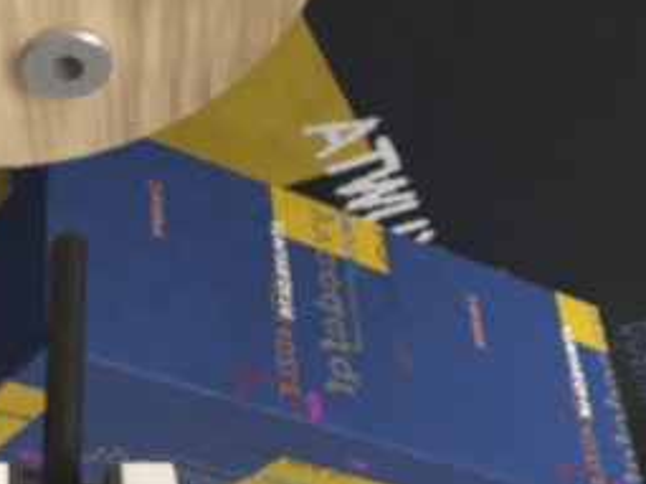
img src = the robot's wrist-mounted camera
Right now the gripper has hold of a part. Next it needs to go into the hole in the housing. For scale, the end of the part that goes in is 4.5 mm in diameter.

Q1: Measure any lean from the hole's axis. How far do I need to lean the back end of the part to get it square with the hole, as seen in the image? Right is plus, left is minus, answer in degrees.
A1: 2°

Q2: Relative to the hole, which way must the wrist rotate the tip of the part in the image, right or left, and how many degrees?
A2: Left, 2 degrees

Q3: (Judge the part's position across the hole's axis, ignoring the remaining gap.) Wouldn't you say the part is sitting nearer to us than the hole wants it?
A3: Yes

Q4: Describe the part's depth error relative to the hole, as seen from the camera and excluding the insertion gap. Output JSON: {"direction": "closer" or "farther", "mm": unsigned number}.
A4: {"direction": "closer", "mm": 1.0}

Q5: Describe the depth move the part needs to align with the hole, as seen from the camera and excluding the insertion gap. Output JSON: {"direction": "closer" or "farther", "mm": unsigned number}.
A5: {"direction": "farther", "mm": 1.0}
